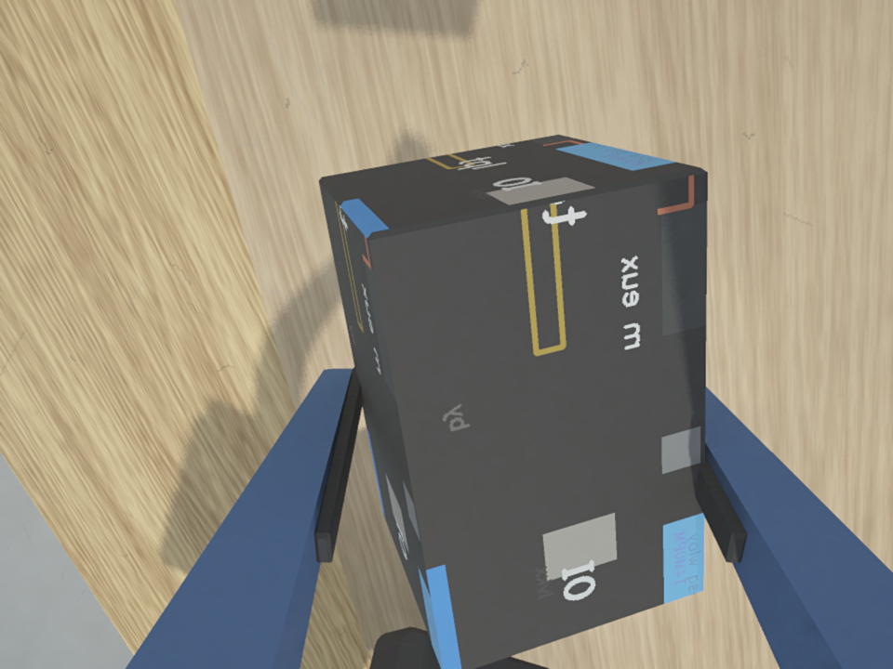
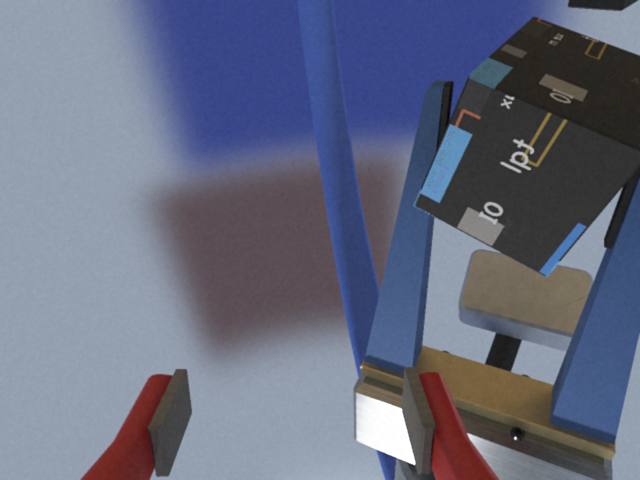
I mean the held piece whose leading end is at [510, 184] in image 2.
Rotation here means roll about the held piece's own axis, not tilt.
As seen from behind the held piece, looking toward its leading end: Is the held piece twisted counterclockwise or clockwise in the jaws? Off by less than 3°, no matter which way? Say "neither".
Counterclockwise
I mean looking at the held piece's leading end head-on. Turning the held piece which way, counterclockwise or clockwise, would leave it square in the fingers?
Counterclockwise
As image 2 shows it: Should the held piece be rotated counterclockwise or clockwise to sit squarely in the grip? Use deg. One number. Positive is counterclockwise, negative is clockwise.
+16.7
